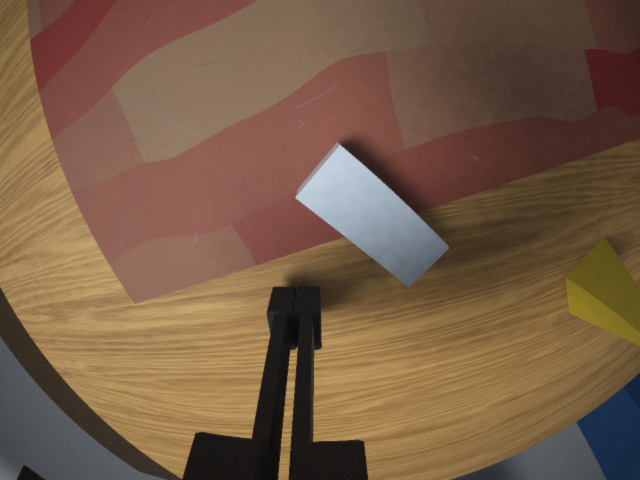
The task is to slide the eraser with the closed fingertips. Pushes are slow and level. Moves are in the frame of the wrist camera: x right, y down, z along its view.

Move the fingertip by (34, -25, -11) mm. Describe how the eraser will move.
It slides, and turns counterclockwise by about 35° (seen from above).

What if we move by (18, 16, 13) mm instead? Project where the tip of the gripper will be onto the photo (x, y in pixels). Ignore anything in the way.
(339, 333)
